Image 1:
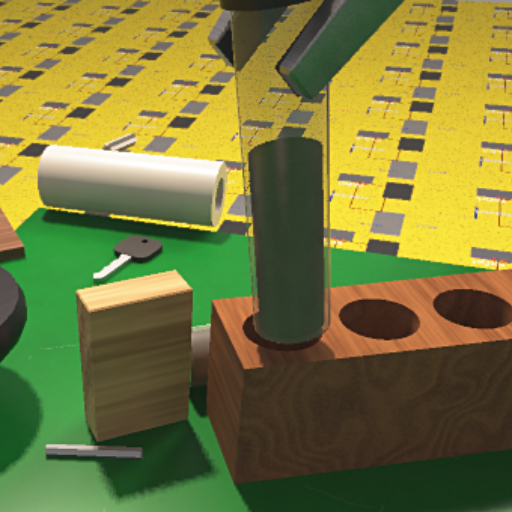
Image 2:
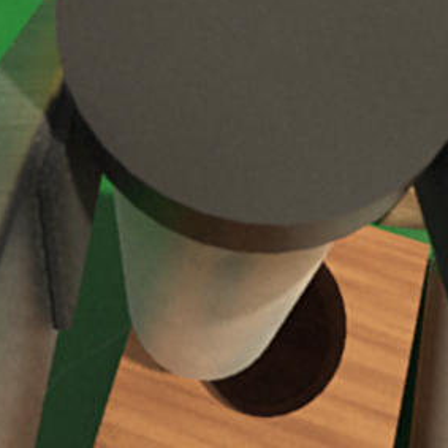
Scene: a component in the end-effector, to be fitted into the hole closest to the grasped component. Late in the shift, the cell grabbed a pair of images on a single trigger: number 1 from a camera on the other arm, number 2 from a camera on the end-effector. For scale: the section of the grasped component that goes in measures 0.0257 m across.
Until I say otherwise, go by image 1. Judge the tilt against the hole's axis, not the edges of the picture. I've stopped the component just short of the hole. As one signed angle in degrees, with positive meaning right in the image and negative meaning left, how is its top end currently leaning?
-9°
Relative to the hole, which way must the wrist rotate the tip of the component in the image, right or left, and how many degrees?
Left, 9 degrees
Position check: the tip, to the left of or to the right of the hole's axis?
right
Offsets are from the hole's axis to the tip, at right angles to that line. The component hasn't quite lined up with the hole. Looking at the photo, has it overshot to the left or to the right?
It has overshot to the right.
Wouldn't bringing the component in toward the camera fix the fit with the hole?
No
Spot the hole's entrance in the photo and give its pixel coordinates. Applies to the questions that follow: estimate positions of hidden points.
(282, 329)
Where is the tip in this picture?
(292, 325)
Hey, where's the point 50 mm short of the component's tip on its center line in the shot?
(286, 183)
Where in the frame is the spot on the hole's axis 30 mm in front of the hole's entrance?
(292, 252)
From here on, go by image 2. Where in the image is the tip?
(204, 293)
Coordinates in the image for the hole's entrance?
(263, 320)
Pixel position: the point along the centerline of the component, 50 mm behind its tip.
(222, 214)
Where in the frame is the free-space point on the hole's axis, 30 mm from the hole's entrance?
(263, 311)
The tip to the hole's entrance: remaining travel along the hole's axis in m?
0.0079 m
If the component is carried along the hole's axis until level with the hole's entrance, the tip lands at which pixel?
(207, 296)
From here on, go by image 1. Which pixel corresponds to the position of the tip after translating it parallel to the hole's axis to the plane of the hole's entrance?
(289, 345)
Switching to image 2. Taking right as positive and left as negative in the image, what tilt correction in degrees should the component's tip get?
5°
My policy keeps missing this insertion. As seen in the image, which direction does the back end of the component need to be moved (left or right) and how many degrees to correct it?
Left, 5 degrees
